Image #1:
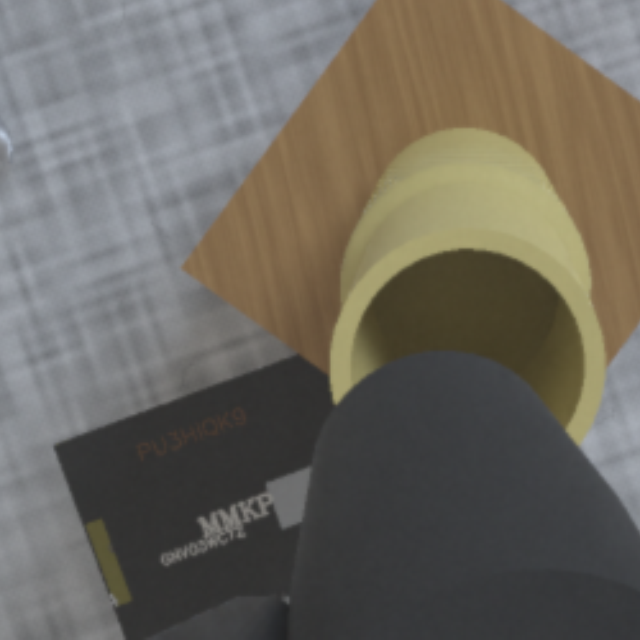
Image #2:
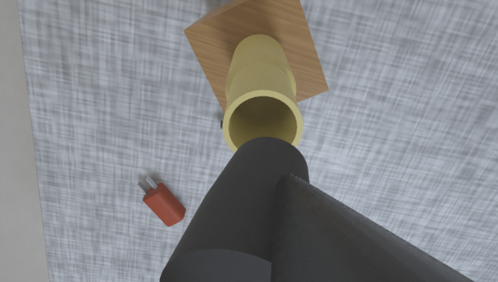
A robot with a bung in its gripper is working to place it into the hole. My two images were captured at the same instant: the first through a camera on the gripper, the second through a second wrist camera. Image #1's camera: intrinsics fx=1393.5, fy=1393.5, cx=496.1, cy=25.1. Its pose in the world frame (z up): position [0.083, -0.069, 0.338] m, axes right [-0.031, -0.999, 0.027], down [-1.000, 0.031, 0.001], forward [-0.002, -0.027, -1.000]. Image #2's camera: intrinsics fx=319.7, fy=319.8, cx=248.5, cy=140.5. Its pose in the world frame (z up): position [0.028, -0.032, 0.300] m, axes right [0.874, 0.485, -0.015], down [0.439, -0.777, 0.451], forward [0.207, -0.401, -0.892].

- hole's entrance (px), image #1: (467, 366)
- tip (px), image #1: (437, 470)
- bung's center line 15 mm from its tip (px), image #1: (464, 578)
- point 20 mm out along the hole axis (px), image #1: (469, 427)
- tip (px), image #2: (269, 170)
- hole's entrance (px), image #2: (262, 128)
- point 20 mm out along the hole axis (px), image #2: (264, 160)
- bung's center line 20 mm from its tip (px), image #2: (253, 231)
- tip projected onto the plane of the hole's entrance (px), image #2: (265, 122)
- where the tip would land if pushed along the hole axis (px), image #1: (442, 371)
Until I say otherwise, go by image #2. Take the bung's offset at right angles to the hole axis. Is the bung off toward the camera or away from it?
toward
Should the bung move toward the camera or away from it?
away
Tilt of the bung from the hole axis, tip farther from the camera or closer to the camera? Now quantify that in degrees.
2° closer
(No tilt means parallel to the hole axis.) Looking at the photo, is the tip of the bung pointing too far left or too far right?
It's pointing too far right.
